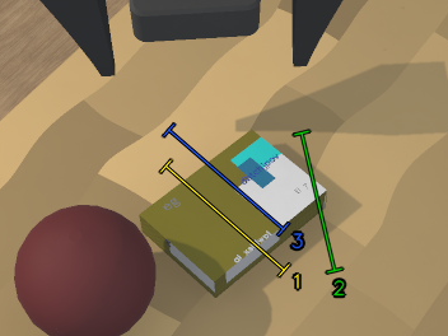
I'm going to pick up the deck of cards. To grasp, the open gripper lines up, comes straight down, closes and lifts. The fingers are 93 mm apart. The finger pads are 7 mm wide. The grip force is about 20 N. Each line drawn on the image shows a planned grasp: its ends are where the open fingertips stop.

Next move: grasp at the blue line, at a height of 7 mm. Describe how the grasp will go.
A finger hits the deck of cards on the way in.
